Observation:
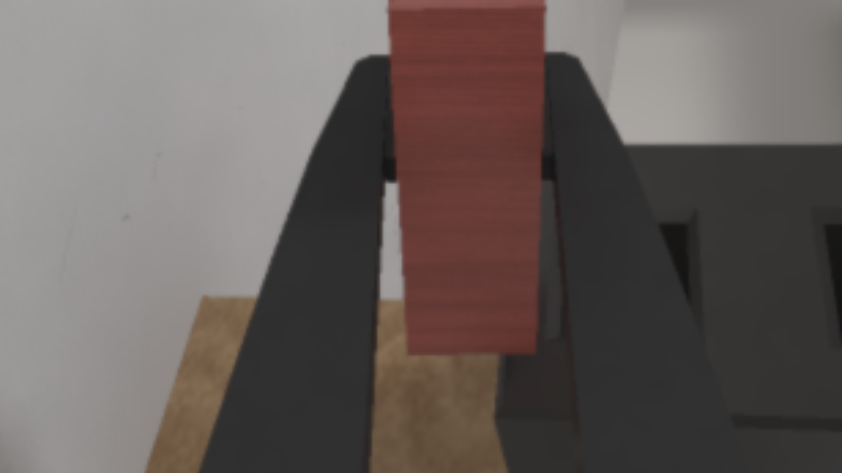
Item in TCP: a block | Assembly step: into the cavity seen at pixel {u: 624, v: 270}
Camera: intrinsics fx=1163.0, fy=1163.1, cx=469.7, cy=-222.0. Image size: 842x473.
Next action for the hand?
Tilt the block's back end 8° left and 3° closer to the camera, pivoting on its tip. Roll it 8° clockwise, as seen from its back end. Shift the block 19.3 mm right and 1.8 mm farther from the camera. Then push it straight in.
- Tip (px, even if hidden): [470, 303]
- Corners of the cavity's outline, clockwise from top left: [564, 215], [686, 216], [691, 332], [558, 329]
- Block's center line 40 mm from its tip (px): [467, 55]
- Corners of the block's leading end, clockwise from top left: [419, 258], [521, 257], [526, 351], [416, 352]
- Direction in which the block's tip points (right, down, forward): [0.01, 0.87, 0.49]
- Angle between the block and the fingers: 95°
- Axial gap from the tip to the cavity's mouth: 2.4 mm
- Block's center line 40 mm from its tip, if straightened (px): [413, 78]
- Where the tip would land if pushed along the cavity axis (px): [473, 314]
